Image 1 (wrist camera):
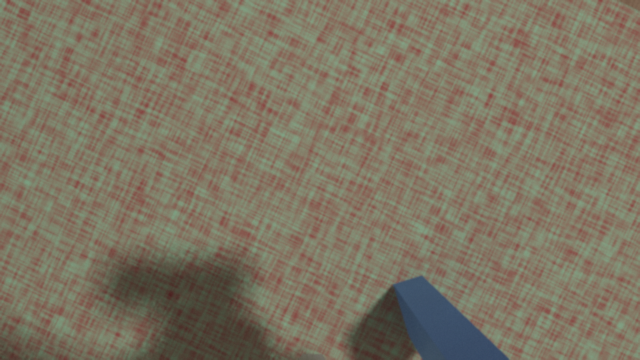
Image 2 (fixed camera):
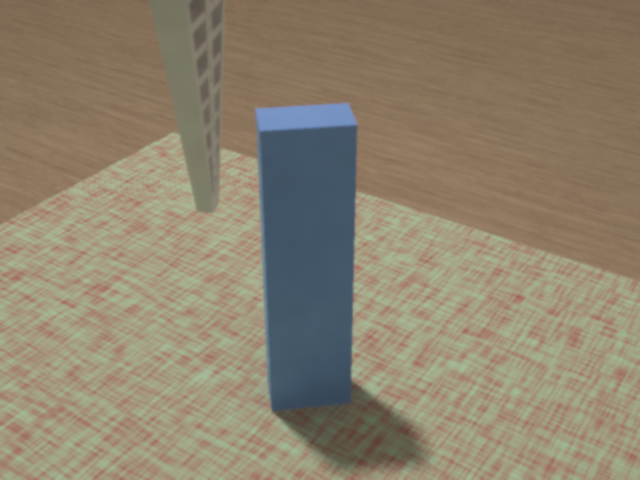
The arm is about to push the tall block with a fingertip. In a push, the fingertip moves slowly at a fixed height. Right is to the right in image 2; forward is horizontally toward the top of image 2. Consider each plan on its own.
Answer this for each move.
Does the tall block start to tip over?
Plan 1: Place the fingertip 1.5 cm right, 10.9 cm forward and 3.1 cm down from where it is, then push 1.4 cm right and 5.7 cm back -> Yes.
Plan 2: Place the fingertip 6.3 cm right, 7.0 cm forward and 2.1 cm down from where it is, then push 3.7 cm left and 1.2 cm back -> Yes.
